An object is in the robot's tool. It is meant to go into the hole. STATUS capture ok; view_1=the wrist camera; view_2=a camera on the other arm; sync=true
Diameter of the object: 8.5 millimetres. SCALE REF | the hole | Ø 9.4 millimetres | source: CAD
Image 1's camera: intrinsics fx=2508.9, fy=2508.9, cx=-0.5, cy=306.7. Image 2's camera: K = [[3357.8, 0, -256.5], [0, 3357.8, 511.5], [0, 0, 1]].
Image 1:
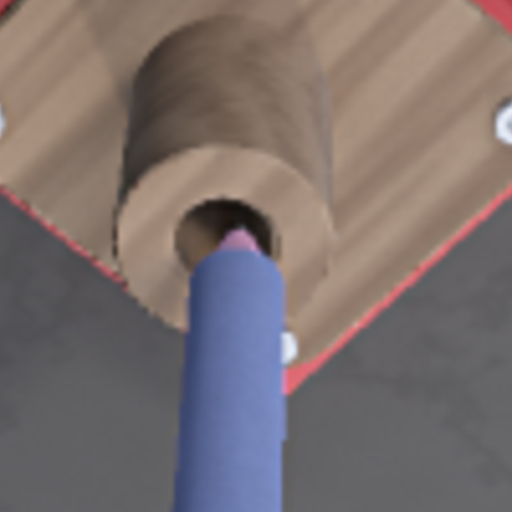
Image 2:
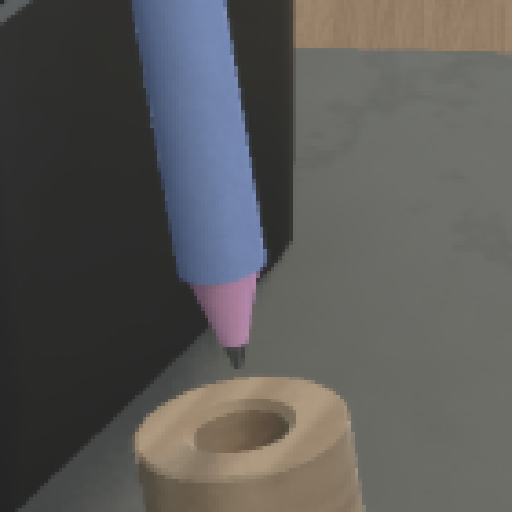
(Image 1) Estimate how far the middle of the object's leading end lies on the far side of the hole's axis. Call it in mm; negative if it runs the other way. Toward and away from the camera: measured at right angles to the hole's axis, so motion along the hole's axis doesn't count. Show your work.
Image 1: leading end at (239, 227), hole at (222, 245)
Image 2: leading end at (238, 367), hole at (239, 425)
Let g be the gap along the axis, d the offset away from image 1's camera, and s the offset to the right in image 1
s ≈ 1.4 mm
In image 1 it looks -1.8 mm out along the axis: 0.5 g + 0.87 d - 0.01 s = -1.8
In image 2 it looks 5.7 mm out along the axis: 0.89 g - 0.46 d + 0.06 s = 5.7
Solving: g = 4.0 mm, d = -4.4 mm
=> -4.4

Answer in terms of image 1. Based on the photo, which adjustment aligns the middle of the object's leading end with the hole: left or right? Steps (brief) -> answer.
Leading end at (239, 227), hole at (222, 245)
Gap along the axis ≈ 4.0 mm
Pushed straight in, it lands at (240, 206)
Its miss has a component of 15.3 px right
Scale that way ≈ 10.59 px/mm
Offset = 15.3 / 10.59 = 1.4 mm
=> Left

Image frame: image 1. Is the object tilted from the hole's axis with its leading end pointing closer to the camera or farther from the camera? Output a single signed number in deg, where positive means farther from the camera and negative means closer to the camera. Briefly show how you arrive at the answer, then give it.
If it were straight, the object would be seen about 29° from end-on
It's seen about 29° from end-on
Its back end leans 29 - 29 = 0°
=> 0
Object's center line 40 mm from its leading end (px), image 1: (228, 475)
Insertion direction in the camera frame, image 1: [0.10, -0.52, 0.85]
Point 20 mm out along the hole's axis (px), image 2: (208, 240)
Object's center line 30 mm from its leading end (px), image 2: (191, 84)
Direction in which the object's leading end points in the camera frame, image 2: [0.21, 0.86, 0.46]
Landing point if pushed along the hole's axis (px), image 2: (244, 403)
